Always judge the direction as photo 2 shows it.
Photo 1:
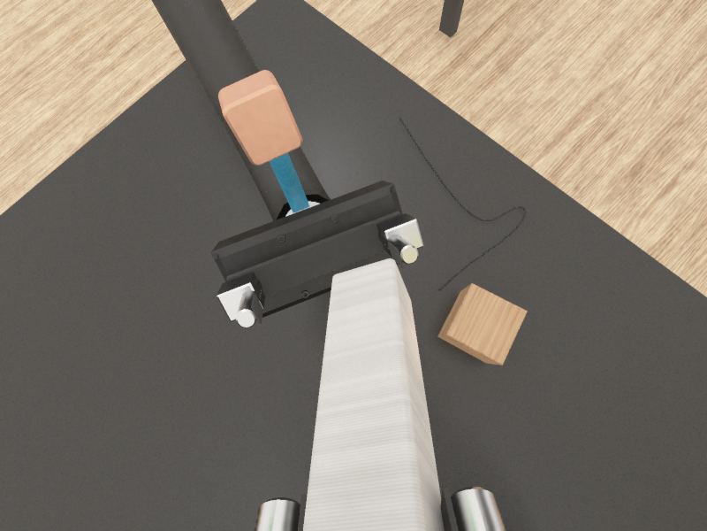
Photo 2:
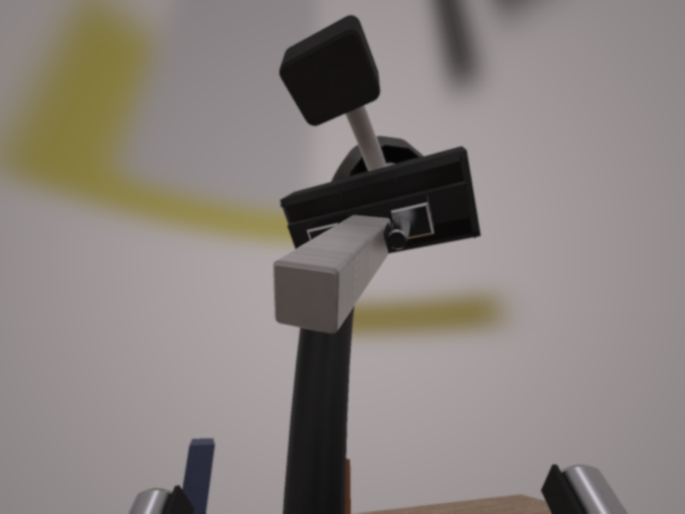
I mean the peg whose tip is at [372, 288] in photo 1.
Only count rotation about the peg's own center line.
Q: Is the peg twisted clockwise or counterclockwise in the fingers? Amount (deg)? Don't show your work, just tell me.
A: Clockwise, 17°
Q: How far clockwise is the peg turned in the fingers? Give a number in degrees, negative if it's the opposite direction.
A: +17
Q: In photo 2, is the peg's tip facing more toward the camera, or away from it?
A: Toward
